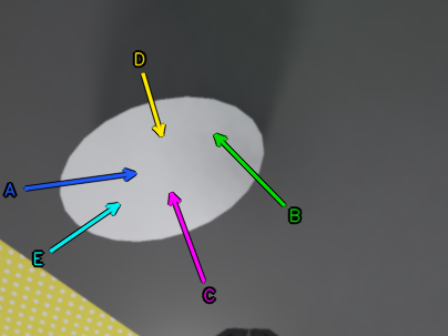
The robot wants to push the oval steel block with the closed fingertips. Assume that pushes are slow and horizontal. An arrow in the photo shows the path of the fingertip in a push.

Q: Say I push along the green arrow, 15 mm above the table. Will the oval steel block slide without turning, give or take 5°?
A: No.
